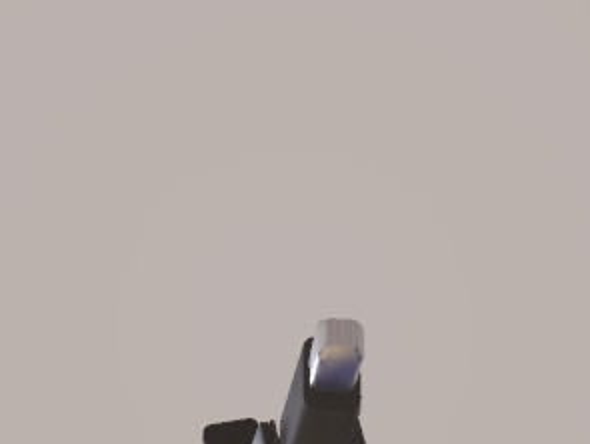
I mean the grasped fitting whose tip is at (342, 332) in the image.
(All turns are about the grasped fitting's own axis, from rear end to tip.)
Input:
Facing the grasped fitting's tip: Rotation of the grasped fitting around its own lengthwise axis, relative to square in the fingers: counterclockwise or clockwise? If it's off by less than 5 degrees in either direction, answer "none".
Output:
Clockwise
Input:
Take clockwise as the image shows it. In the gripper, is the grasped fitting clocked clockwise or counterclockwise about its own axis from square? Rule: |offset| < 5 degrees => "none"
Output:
Clockwise
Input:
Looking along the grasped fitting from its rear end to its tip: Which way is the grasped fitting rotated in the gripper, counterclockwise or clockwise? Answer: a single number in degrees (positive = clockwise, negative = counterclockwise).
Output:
-12.0
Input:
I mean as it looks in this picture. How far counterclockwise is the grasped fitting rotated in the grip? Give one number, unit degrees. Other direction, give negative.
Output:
-12.0
